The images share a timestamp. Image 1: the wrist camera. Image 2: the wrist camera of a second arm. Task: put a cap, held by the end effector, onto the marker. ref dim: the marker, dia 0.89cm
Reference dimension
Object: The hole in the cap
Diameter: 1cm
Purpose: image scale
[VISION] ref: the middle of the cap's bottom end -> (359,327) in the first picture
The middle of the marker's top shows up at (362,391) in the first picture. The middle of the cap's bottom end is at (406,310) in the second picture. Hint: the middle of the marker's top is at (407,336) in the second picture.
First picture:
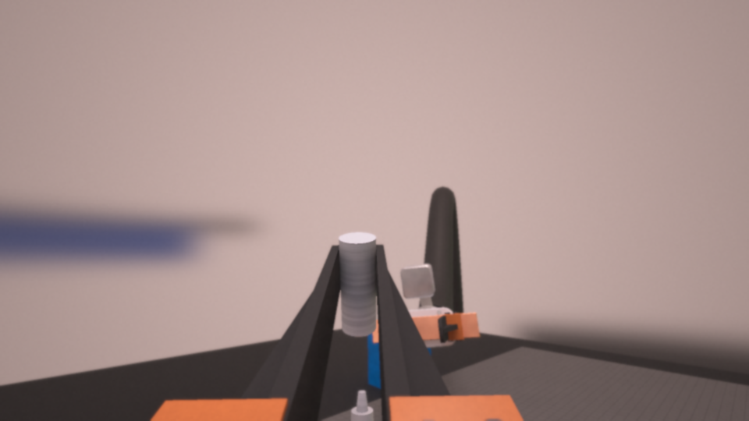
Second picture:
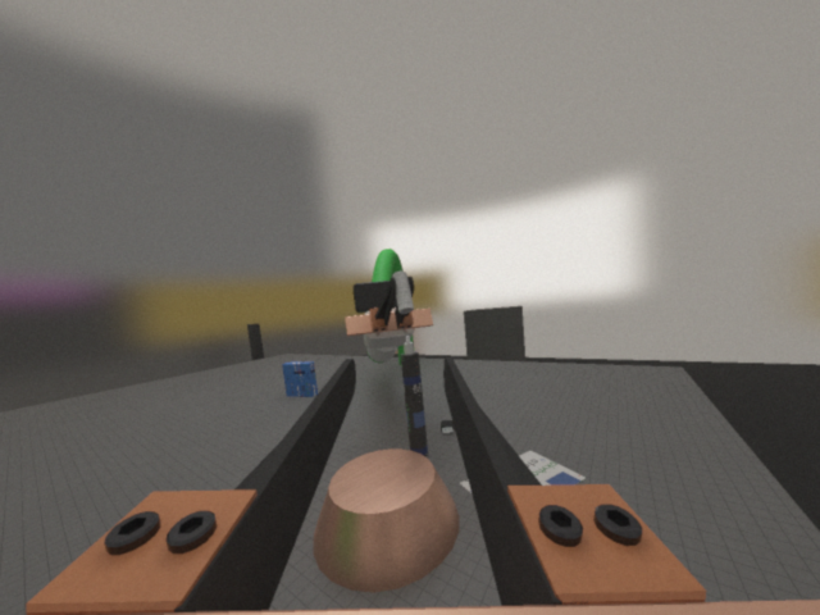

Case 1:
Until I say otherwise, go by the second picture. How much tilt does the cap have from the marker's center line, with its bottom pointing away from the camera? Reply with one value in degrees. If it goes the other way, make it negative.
-21
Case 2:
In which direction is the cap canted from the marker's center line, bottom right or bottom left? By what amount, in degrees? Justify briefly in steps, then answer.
Bottom at (406,310)
30 mm back along its center line: (400,280)
If it were straight, that would be at (403,276)
The difference has a component of 2.8 px left
At about 1.1 px/mm, that's 2.8 / 1.1 = 2.5 mm
Its top leans asin(2.5 / 30) = 5° that way, so its bottom points right
Answer: Right, 5°
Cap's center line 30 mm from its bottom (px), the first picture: (357,253)
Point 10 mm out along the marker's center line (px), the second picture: (406,325)
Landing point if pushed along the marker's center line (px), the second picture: (409,336)
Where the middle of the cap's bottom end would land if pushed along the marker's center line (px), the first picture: (359,390)
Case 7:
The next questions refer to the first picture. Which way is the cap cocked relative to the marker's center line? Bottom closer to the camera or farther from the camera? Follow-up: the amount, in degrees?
Farther, 22°
